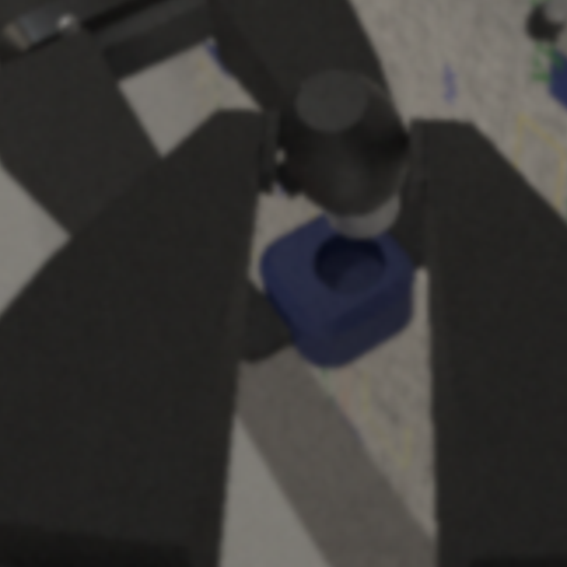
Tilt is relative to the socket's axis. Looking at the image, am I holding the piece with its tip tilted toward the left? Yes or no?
No

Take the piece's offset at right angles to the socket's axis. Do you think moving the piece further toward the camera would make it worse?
Yes

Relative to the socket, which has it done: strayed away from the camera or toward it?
toward

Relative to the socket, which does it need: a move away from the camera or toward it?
away

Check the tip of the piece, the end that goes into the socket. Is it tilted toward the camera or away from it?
Away from it

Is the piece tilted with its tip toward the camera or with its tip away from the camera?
It's tilted 7° with its tip away from the camera.

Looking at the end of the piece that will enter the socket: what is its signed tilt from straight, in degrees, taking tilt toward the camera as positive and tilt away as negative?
-7°

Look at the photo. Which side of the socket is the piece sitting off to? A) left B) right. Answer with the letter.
B

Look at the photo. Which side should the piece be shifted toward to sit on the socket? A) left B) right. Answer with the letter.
A

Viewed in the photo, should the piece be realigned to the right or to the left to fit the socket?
Left
